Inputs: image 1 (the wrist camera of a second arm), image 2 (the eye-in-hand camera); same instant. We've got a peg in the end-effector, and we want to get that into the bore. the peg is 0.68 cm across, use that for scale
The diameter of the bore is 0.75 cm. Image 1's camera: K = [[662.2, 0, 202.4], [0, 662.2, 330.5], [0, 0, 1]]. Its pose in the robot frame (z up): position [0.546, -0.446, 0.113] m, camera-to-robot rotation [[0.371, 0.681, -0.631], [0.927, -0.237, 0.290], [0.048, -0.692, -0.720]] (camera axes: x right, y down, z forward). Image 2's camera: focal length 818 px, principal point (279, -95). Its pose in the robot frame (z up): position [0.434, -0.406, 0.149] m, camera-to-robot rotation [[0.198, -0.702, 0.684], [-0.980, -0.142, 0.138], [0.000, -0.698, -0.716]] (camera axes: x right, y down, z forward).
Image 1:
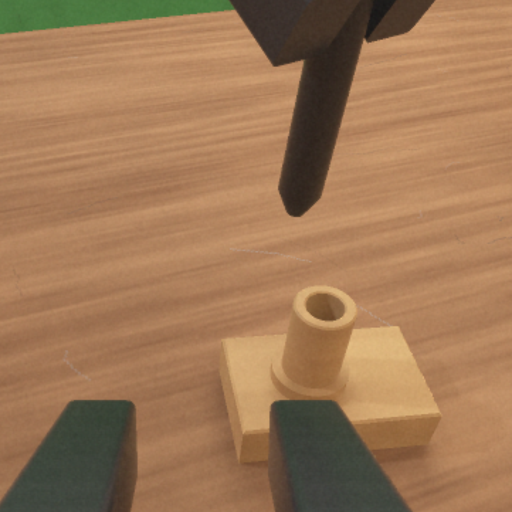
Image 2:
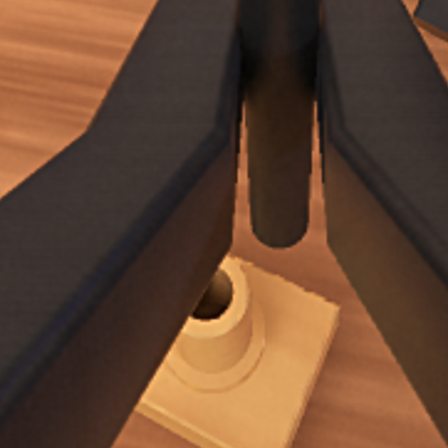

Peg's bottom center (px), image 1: (295, 211)
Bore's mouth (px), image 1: (325, 305)
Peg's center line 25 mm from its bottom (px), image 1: (331, 58)
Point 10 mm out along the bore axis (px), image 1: (335, 265)
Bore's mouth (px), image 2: (206, 291)
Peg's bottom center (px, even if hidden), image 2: (279, 236)
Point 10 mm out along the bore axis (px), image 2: (202, 264)
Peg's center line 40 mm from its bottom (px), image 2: (279, 19)
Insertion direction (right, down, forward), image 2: [0.00, 0.70, 0.72]
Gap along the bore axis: 24.0 mm
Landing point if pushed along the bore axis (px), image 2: (279, 306)
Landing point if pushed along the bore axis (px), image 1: (275, 318)
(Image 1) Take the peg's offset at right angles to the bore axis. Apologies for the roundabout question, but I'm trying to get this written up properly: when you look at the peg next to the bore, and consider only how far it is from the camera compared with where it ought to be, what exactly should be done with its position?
Move it farther from the camera
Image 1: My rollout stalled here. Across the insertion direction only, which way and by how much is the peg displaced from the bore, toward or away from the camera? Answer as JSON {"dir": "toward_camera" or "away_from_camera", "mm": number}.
{"dir": "toward_camera", "mm": 6.2}
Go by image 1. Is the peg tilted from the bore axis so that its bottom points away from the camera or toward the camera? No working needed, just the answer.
Away
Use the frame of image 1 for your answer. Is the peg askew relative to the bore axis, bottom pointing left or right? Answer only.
Left
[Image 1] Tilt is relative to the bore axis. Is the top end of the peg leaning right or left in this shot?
Right.
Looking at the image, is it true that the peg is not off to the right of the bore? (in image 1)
Yes
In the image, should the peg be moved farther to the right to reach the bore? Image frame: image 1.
Yes
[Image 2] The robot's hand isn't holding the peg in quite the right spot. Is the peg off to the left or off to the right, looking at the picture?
It's off to the right.
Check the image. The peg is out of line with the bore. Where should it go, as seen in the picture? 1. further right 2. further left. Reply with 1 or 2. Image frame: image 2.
2
